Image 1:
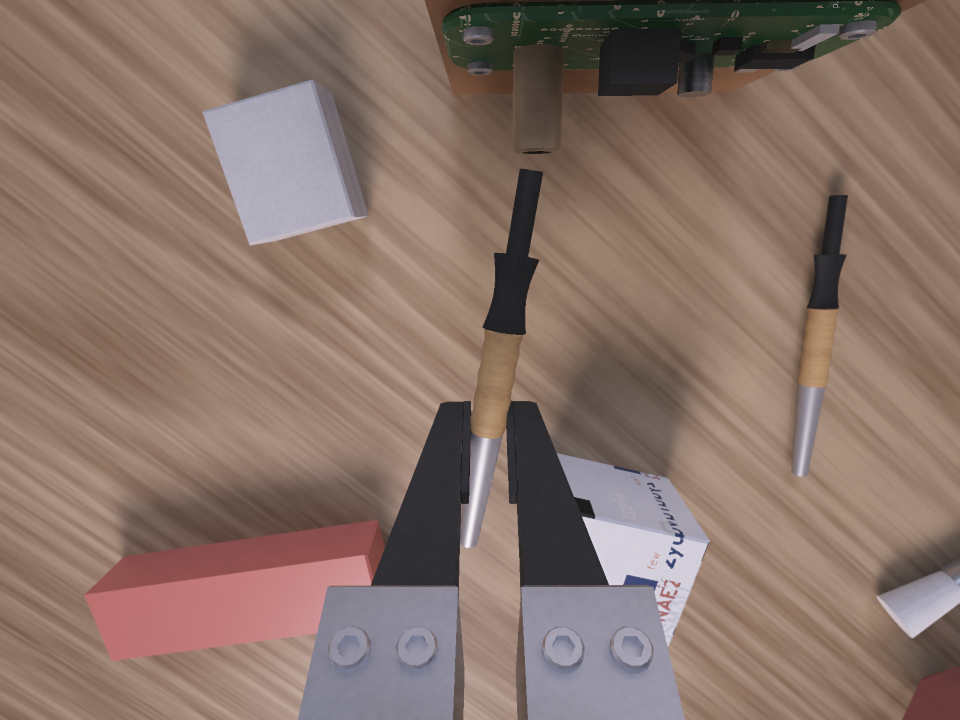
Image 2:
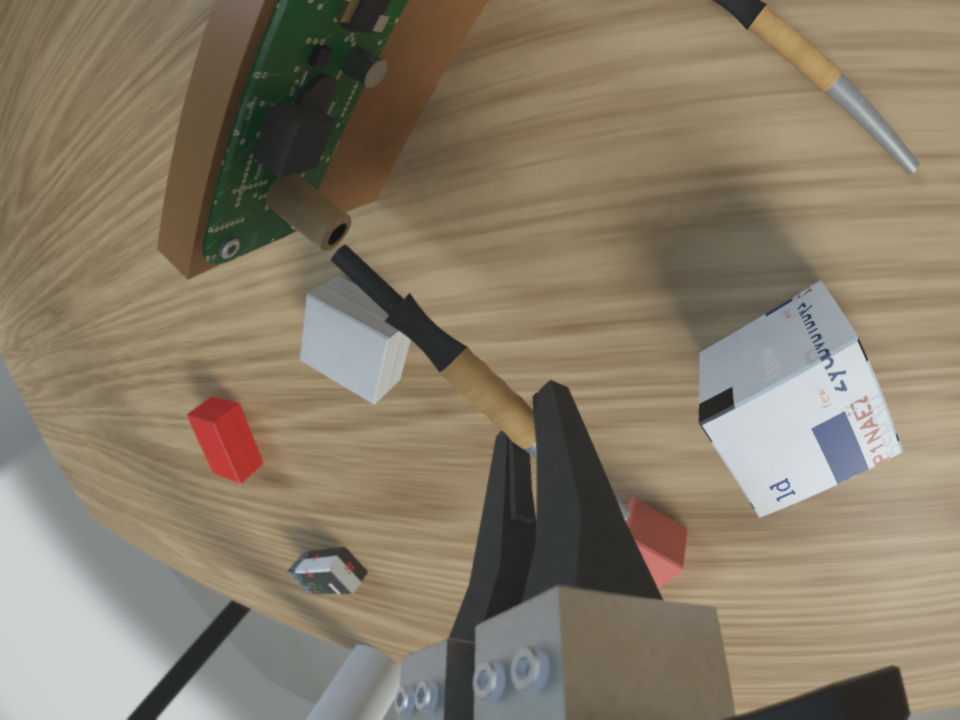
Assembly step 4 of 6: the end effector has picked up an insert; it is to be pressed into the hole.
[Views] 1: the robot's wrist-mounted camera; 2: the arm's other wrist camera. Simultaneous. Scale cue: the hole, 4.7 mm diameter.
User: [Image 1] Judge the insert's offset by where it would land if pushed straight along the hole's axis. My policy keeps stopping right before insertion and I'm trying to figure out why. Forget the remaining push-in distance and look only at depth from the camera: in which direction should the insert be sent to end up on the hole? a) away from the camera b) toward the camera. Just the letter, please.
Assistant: a

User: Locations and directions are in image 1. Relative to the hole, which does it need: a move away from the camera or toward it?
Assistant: away

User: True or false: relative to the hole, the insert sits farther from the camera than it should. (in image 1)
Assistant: False

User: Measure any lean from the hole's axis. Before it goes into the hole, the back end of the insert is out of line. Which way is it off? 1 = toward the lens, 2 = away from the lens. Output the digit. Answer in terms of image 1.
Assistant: 2

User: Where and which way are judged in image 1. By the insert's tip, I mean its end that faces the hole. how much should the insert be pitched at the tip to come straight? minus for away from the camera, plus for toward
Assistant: -4°

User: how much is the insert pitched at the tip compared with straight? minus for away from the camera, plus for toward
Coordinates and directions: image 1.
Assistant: +4°

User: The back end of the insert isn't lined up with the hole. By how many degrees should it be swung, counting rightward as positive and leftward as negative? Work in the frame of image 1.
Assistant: +9°

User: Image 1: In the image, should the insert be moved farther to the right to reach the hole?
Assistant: Yes

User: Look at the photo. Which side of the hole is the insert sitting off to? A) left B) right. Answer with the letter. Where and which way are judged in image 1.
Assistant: A
